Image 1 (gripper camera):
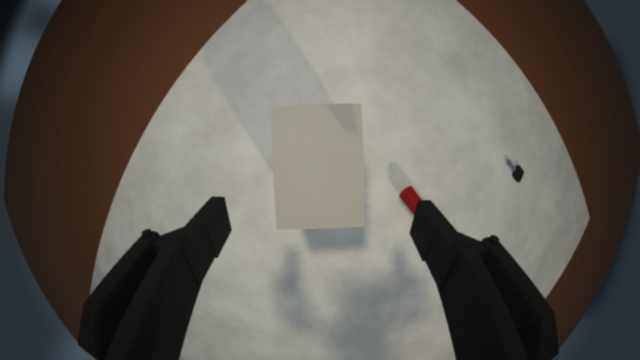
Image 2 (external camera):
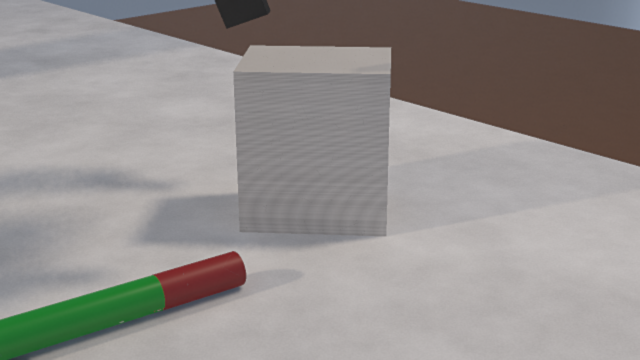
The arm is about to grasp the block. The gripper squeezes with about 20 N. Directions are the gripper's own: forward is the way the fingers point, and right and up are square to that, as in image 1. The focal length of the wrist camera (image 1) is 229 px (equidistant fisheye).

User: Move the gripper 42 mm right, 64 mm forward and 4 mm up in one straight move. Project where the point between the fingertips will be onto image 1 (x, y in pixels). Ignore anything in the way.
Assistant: (378, 163)

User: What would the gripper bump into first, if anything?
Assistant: The block

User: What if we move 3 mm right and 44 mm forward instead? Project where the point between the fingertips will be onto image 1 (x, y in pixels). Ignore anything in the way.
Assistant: (325, 178)

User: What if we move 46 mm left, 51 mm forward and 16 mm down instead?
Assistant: (256, 193)

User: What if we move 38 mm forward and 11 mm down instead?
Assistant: (321, 198)

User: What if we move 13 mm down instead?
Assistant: (320, 238)

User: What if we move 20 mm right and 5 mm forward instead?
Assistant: (361, 212)

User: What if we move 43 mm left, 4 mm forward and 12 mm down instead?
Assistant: (241, 229)

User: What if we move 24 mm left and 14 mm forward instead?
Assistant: (277, 201)

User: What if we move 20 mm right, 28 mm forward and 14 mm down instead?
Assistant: (353, 210)
